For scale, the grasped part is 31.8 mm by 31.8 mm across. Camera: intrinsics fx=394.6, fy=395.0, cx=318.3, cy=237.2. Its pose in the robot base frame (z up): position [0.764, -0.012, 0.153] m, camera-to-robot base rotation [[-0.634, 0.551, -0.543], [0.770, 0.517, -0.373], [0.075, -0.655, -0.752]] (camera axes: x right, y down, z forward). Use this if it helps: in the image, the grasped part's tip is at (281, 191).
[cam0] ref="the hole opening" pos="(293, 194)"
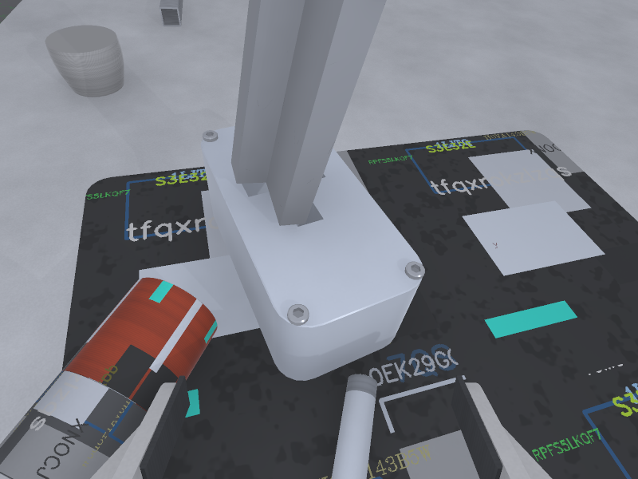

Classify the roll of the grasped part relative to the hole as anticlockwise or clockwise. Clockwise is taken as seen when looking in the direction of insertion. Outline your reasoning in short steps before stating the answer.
Across its bottom, its midline runs from (238, 193) to (320, 189)
Matched to the hole, that would run from (240, 197) to (318, 185)
So it's rolled about 7° clockwise
=> Clockwise

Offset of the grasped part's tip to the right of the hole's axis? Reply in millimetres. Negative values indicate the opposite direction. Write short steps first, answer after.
Bottom at (281, 191), hole at (293, 194)
Gap along the axis ≈ 3.1 mm
Pushed straight in, it lands at (281, 197)
Its miss has a component of 11.5 px to the left
Scale that way ≈ 2.64 px/mm
Offset = 11.5 / 2.64 = 4.4 mm
=> -4.4

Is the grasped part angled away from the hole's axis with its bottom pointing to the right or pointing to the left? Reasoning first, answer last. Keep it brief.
Bottom at (281, 191)
50 mm back along its center line: (314, 67)
If it were straight, that would be at (282, 57)
The difference has a component of 32.0 px to the right
At about 3.63 px/mm, that's 32.0 / 3.63 = 8.8 mm
Its top leans asin(8.8 / 50) = 10° that way, so its bottom points to the left
=> Left

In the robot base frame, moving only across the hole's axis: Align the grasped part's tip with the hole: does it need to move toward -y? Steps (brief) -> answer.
Move to the right ≈ 4.4 mm, along [-0.66, 0.75, 0.00]
Move further from the camera ≈ 2.1 mm, along [-0.75, -0.66, 0.00]
y: 4.4 × 0.75 + 2.1 × -0.66 = 1.9 mm
=> No

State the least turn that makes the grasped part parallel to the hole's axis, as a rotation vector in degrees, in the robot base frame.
[10, 4, 0]

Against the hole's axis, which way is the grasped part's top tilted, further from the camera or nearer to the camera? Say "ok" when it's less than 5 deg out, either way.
ok

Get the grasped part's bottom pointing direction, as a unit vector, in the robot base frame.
[0.07, -0.17, -0.98]

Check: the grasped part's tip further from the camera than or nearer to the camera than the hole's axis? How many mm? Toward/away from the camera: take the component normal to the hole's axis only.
2.1 mm nearer
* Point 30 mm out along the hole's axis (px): (295, 125)
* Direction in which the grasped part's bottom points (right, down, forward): [-0.25, 0.59, 0.76]
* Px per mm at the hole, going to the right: 2.6
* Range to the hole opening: 15.2 cm
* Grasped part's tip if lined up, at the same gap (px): (293, 187)
